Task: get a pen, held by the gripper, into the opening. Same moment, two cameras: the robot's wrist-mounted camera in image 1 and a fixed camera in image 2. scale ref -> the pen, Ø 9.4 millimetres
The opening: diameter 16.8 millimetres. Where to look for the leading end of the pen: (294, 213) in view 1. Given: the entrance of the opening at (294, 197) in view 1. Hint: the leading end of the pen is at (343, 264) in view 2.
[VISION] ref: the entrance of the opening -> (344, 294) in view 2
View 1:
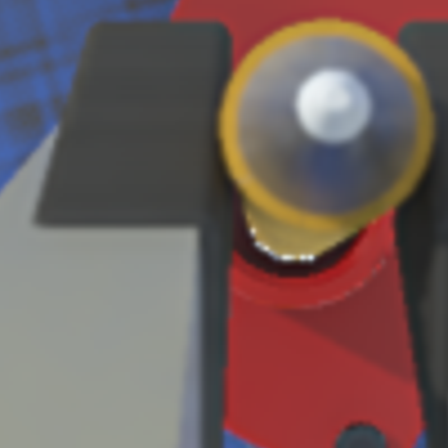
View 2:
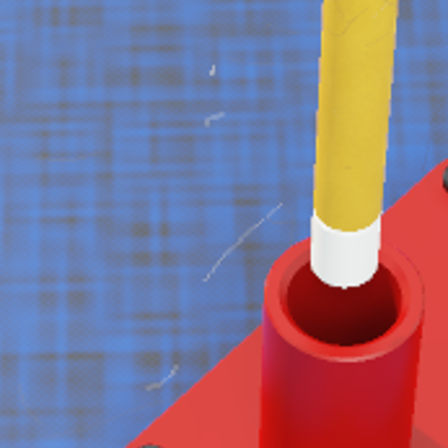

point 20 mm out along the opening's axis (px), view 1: (296, 189)
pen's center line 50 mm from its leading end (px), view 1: (302, 192)
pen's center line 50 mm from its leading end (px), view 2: (358, 27)
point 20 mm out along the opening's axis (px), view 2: (350, 207)
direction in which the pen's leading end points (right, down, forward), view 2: [0.03, 0.56, 0.83]
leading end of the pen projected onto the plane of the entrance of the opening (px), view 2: (341, 304)
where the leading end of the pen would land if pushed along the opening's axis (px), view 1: (293, 216)
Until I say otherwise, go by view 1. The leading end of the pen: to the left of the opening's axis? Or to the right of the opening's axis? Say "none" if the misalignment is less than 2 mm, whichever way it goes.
none
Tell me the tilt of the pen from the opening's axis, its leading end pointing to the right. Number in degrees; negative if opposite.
0
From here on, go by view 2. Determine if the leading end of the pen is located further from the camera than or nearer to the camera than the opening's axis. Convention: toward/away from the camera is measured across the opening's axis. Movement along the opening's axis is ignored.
nearer
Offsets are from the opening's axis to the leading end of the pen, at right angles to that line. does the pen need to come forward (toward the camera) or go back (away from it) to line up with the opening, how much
back, 2 mm
